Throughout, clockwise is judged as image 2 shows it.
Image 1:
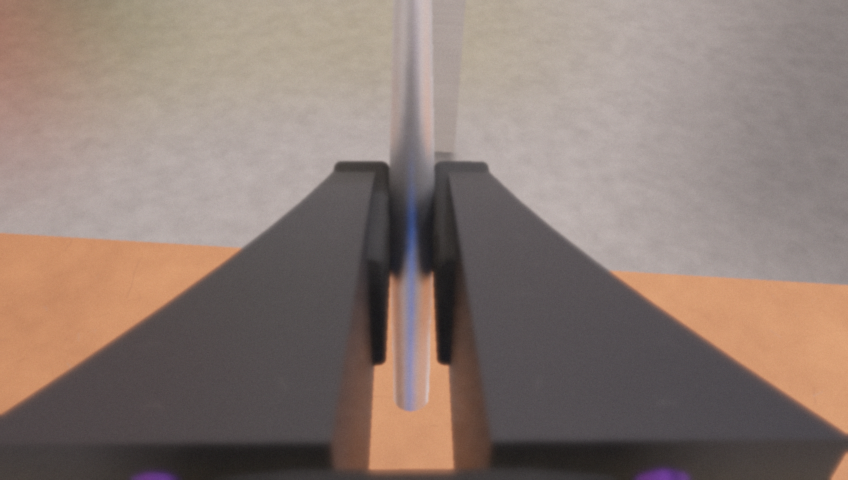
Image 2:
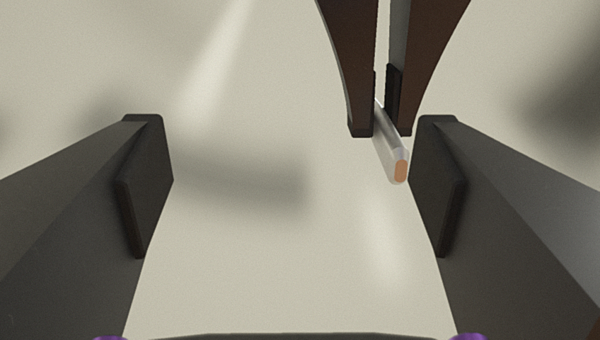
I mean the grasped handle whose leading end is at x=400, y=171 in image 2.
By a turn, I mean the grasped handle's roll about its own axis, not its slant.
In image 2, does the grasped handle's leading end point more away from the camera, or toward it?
toward
